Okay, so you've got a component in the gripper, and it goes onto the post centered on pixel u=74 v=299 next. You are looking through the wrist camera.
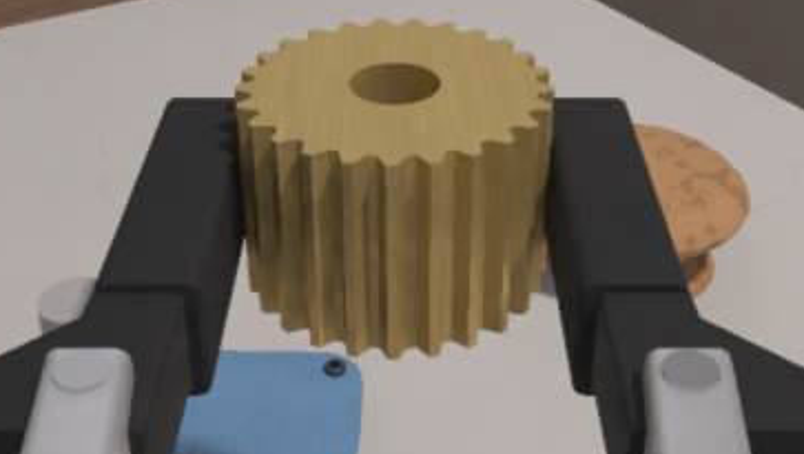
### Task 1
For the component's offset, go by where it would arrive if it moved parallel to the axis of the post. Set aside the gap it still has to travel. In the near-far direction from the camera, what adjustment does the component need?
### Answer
Move it farther from the camera.

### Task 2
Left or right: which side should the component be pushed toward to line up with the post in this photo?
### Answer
left
